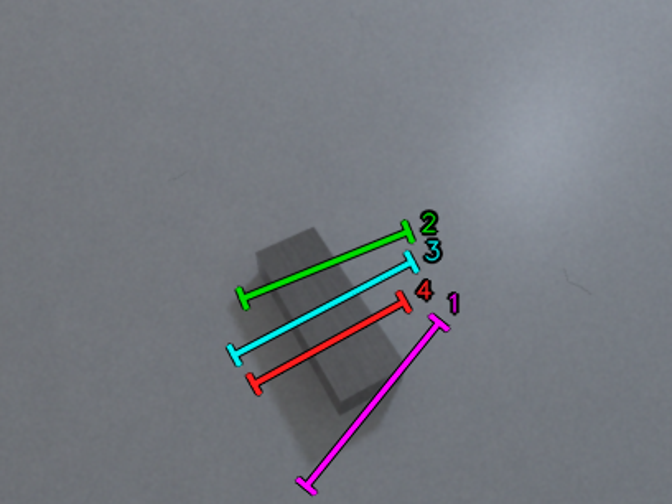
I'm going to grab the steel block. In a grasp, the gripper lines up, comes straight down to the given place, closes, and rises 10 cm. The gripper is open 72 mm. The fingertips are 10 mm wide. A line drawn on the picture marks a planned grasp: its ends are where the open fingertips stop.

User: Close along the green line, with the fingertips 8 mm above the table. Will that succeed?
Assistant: Yes
